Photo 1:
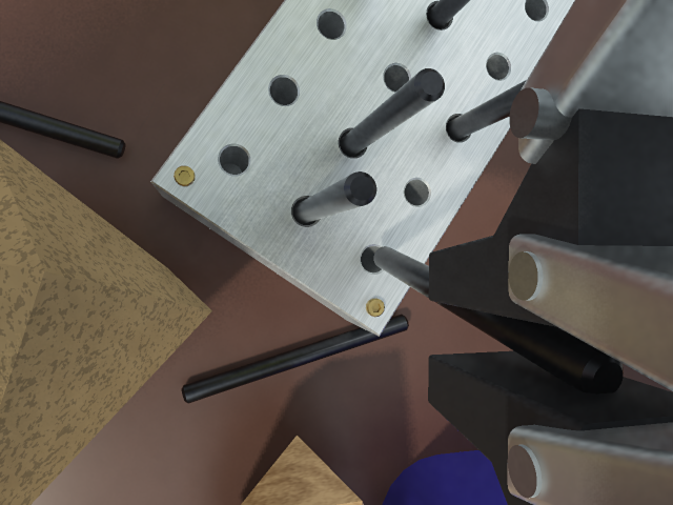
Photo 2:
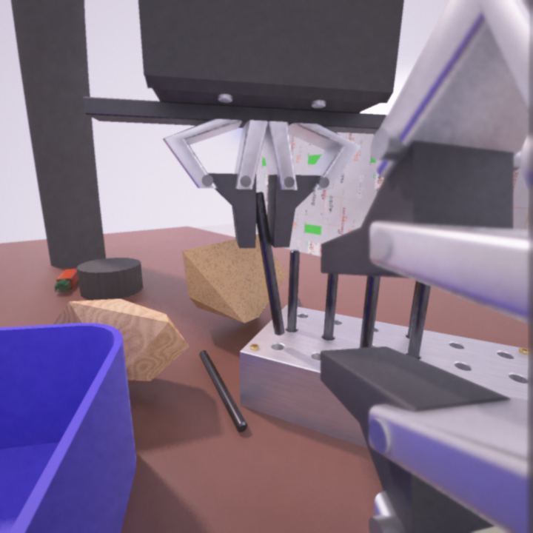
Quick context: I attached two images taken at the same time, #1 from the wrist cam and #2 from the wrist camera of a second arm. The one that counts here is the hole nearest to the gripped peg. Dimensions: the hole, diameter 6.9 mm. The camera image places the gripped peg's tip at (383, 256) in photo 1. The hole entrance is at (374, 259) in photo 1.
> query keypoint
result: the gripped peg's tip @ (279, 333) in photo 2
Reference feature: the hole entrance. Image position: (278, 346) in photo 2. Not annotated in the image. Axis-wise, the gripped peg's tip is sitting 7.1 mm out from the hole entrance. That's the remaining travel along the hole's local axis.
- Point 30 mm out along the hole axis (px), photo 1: (422, 261)
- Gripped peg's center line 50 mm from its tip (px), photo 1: (497, 319)
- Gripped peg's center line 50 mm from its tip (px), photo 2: (264, 239)
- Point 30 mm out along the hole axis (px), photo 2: (279, 291)
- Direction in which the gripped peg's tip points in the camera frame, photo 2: [0.15, 0.94, 0.30]
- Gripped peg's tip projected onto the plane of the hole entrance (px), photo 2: (279, 346)
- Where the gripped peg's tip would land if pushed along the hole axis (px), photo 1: (374, 256)

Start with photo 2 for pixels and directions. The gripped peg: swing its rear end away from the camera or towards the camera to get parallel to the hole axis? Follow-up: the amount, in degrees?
Away, 3 degrees

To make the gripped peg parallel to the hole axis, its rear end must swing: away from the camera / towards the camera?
Away

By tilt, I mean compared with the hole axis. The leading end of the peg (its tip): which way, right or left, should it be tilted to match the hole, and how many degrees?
Left, 10°

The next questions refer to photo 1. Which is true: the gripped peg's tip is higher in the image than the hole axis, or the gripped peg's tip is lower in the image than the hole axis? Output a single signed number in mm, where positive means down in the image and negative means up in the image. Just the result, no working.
-0.7

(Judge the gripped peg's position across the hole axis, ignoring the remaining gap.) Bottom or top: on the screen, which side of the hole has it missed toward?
top
